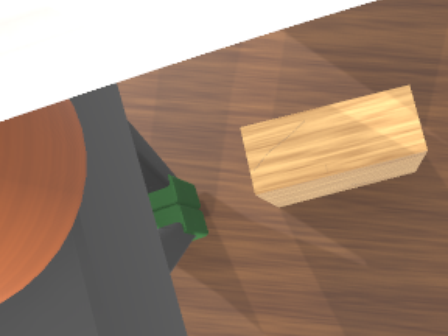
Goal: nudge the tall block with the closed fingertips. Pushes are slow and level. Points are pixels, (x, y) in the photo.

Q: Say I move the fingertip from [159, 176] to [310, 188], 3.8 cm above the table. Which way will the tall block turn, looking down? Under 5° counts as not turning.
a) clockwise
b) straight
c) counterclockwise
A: c

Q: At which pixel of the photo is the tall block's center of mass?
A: [337, 152]

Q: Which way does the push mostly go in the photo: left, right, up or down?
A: right
